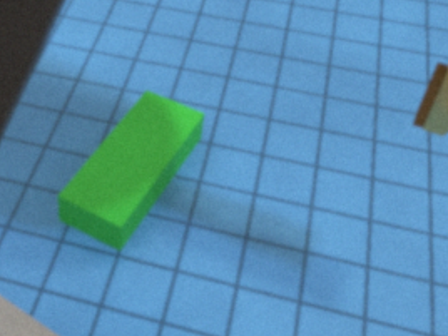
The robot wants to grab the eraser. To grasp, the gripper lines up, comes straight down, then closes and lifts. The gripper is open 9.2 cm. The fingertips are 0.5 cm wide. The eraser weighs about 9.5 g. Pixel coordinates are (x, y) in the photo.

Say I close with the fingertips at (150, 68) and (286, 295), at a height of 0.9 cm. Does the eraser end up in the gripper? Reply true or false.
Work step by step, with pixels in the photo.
Way in: clear.
The fingers overlap it by 0.2 cm from their tips.
They only catch its edge, so the first finger pushes it aside.
Answer: false
